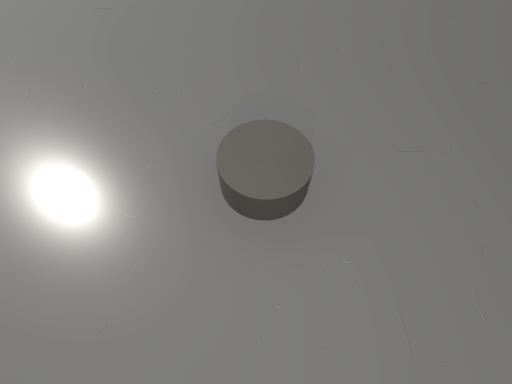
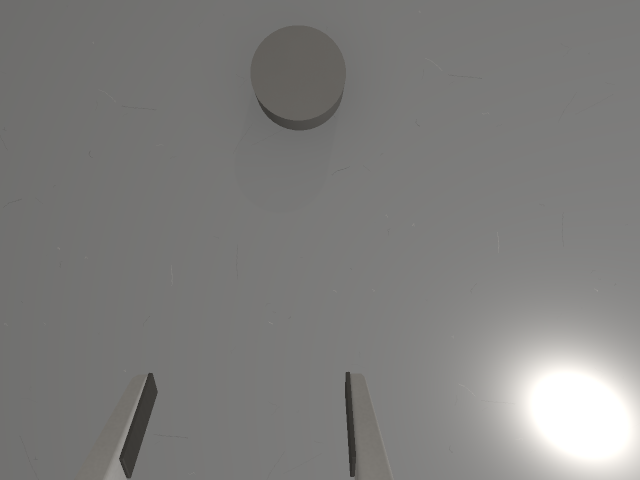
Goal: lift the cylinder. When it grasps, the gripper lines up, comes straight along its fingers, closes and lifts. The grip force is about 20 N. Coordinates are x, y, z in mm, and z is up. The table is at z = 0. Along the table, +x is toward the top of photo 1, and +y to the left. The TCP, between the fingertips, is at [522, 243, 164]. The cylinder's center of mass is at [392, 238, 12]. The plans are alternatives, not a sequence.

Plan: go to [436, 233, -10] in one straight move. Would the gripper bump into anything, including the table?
Yes

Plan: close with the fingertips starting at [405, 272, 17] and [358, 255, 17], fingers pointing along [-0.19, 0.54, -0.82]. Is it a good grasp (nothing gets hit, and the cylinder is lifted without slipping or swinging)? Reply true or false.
false
